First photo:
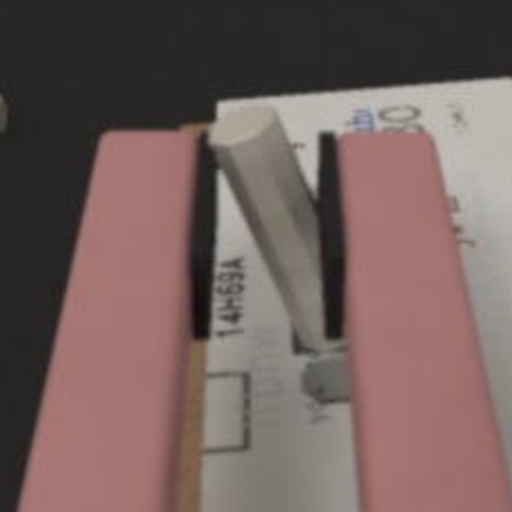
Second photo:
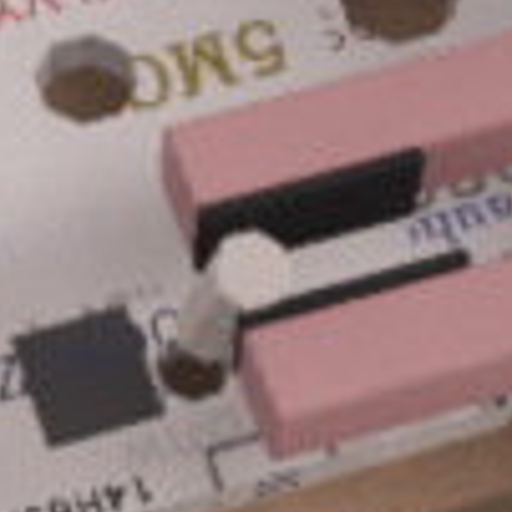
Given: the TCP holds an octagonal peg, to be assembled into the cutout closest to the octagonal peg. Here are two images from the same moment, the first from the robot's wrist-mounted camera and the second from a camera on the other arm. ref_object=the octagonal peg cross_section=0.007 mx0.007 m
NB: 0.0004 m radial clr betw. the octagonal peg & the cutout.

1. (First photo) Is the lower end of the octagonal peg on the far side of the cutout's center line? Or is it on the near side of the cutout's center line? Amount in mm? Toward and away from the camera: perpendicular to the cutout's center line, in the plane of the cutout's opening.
1.3 mm to the near side

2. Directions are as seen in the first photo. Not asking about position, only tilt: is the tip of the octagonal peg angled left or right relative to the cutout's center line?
right

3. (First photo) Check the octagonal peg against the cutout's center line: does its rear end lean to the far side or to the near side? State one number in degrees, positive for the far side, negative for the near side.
+0.4
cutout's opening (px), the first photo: (336, 378)
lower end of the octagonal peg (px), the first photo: (334, 331)
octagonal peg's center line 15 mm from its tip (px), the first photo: (284, 219)
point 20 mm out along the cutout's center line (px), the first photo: (324, 224)
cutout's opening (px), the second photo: (194, 364)
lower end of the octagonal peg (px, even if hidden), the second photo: (209, 327)
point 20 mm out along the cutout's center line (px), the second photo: (204, 273)
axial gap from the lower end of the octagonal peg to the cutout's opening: 7.3 mm
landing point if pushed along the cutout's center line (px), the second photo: (205, 359)
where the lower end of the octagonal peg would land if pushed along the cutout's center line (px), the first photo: (338, 385)

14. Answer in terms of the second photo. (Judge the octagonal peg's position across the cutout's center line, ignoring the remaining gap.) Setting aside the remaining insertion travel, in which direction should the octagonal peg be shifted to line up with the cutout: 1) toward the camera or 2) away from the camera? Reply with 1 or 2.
1

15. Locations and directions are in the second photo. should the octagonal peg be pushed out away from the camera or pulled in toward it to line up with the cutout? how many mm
pulled in toward the camera, 0.7 mm
